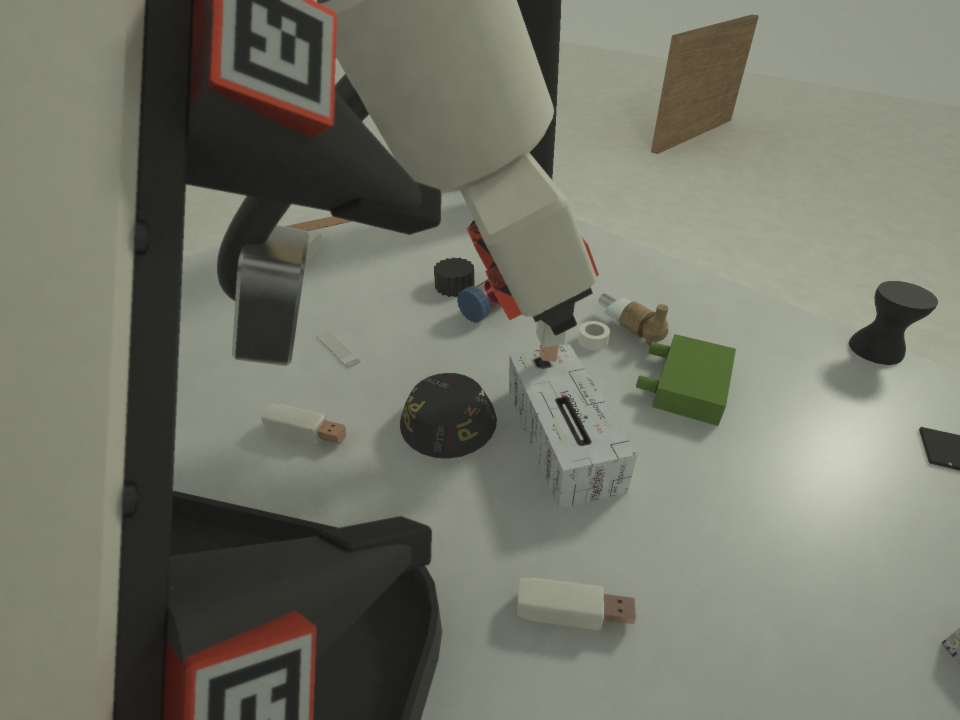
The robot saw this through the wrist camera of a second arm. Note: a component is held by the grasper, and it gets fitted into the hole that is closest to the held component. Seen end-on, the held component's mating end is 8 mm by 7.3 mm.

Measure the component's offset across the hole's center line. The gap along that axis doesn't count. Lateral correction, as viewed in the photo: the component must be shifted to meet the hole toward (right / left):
Left
